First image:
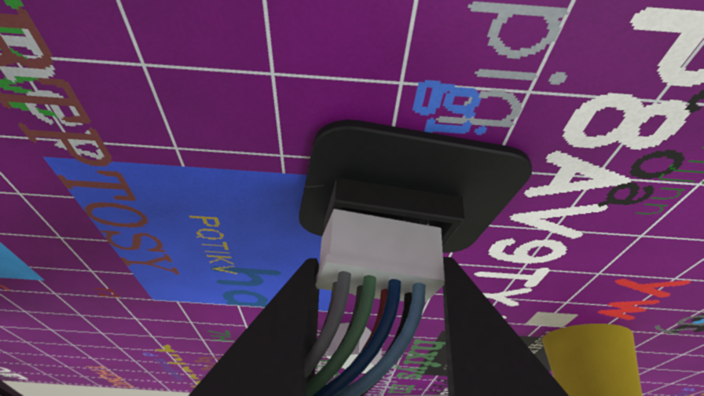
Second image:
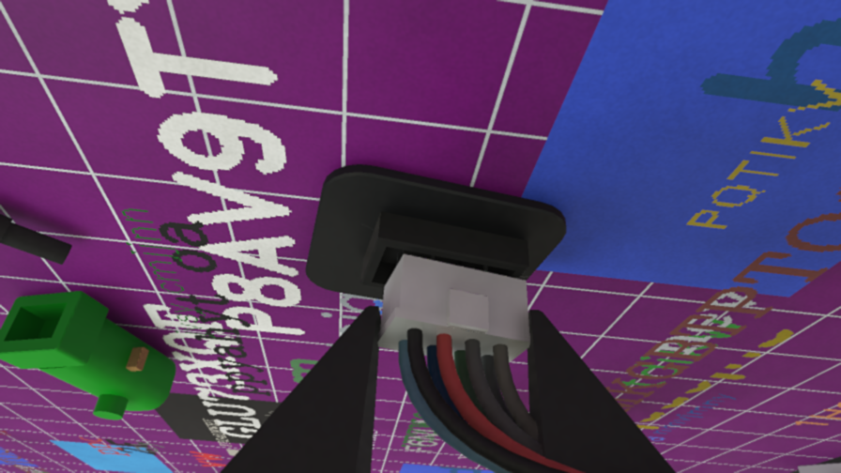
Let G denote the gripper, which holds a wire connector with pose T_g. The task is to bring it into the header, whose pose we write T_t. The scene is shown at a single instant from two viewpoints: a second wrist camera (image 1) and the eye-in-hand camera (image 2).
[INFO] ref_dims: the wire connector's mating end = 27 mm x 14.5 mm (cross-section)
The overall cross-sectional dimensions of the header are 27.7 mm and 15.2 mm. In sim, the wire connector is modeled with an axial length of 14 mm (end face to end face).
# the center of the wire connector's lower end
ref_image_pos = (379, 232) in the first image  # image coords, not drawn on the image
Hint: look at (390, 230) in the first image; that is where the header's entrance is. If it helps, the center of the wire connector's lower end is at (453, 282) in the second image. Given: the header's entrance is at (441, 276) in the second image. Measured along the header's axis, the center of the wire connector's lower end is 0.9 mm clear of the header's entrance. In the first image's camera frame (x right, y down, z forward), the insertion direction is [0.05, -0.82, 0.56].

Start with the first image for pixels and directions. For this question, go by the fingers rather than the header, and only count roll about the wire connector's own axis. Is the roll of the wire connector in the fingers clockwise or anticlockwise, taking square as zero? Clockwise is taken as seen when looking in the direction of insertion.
Clockwise
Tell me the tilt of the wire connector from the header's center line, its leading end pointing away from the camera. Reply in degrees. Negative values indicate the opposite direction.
0
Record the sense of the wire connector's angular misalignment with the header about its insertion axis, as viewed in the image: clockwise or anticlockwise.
clockwise
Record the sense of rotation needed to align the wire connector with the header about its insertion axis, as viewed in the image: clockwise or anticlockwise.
anticlockwise
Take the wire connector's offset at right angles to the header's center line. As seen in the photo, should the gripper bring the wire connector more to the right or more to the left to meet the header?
It should bring it more to the right.
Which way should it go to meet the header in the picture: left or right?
Right
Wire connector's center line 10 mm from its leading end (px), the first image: (378, 267)
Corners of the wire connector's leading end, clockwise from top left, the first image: (333, 207), (440, 226), (419, 253), (321, 236)
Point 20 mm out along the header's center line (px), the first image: (390, 305)
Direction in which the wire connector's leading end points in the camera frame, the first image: [0.05, -0.82, 0.56]
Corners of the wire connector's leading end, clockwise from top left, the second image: (403, 252), (526, 279), (497, 308), (384, 285)
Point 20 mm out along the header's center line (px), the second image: (438, 365)
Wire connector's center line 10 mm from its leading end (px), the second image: (453, 325)
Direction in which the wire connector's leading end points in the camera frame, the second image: [0.05, -0.82, 0.56]
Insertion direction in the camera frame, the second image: [0.05, -0.82, 0.56]
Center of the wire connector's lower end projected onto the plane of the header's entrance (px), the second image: (453, 279)
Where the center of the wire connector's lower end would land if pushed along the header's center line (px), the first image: (379, 229)
